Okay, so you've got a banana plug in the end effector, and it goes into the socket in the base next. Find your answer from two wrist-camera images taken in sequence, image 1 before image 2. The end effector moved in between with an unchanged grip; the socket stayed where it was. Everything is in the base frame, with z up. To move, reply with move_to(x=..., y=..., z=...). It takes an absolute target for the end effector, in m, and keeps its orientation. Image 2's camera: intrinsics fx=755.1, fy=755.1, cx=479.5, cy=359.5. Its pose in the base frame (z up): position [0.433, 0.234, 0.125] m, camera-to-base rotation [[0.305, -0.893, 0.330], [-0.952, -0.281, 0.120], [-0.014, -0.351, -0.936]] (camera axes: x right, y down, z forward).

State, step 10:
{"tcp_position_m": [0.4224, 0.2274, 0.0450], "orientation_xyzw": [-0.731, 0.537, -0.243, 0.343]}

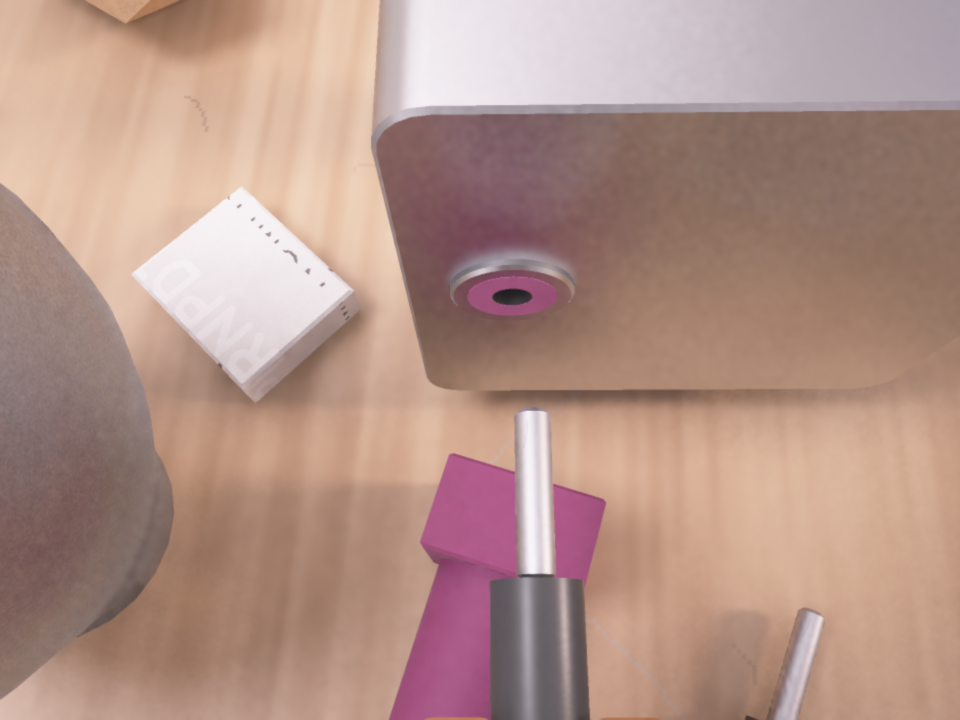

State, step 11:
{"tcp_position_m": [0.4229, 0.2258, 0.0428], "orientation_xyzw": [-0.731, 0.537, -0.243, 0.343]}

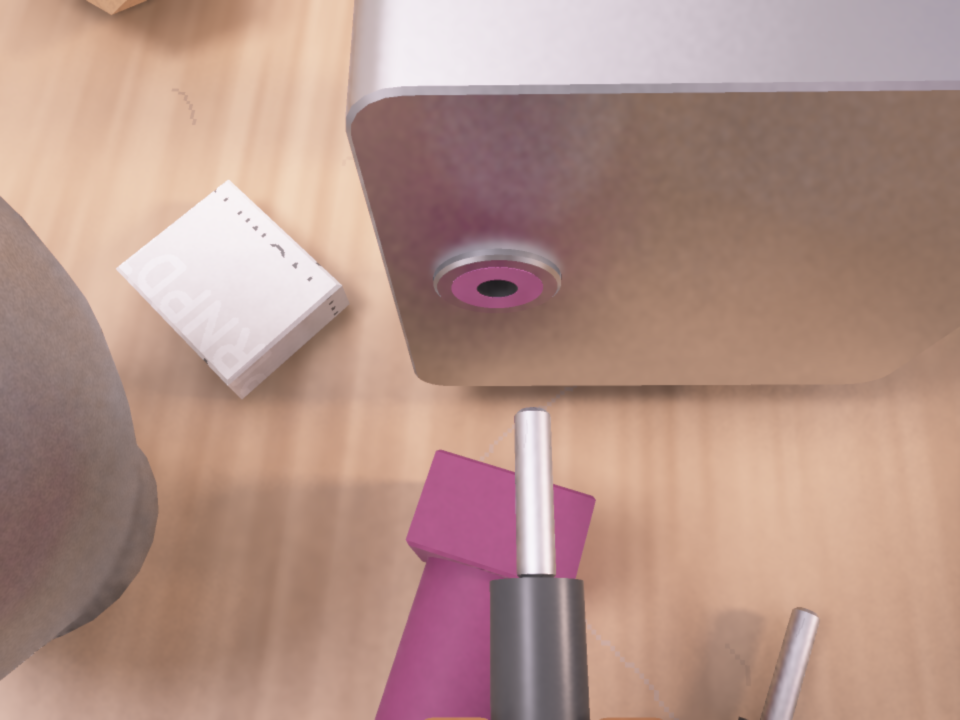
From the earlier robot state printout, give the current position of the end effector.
[0.4229, 0.2258, 0.0428]
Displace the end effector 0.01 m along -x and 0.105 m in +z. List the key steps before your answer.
Now at [0.4229, 0.2258, 0.0428]
Move by [-0.0100, 0.0000, 0.1050]
x: 0.4229 - 0.0100 = 0.4129
y: 0.2258 + 0.0000 = 0.2258
z: 0.0428 + 0.1050 = 0.1478
Answer: move_to(x=0.4129, y=0.2258, z=0.1478)
